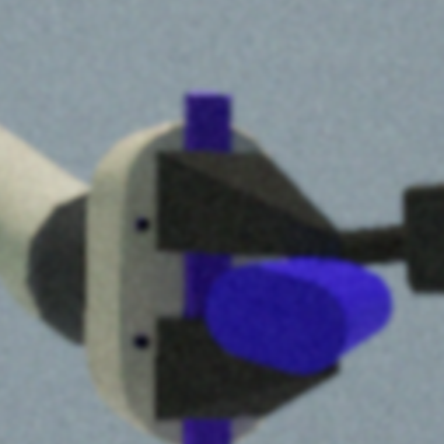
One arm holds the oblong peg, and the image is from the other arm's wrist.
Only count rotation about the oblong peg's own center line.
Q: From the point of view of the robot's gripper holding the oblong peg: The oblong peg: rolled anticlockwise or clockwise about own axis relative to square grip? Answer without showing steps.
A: anticlockwise

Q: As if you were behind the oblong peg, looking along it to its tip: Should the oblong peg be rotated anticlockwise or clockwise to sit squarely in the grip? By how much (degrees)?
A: 14° clockwise

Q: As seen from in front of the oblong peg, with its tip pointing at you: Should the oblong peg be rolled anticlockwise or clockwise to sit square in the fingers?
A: anticlockwise

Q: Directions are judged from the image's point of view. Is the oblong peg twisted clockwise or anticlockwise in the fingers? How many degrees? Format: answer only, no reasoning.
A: 14° clockwise
